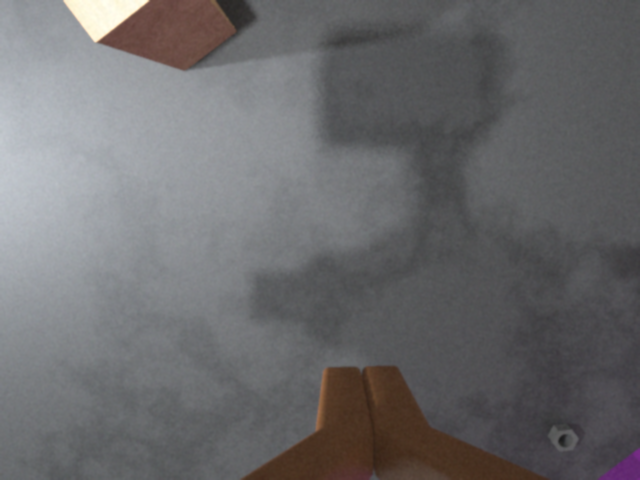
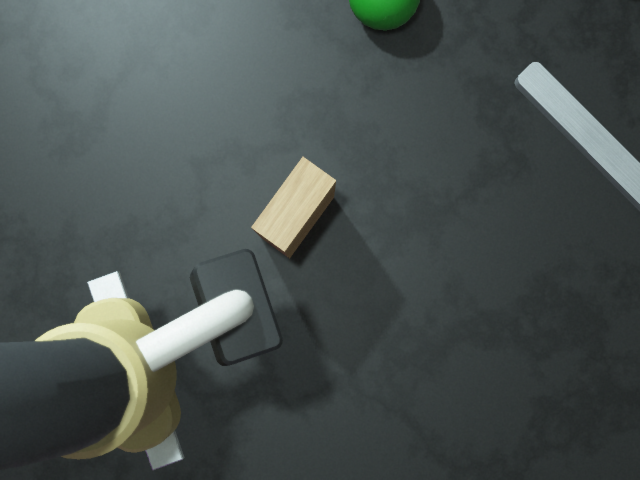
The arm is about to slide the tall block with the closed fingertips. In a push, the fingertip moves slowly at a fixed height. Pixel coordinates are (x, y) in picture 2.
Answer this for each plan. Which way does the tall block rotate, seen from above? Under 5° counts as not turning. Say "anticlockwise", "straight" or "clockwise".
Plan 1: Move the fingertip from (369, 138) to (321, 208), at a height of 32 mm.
clockwise
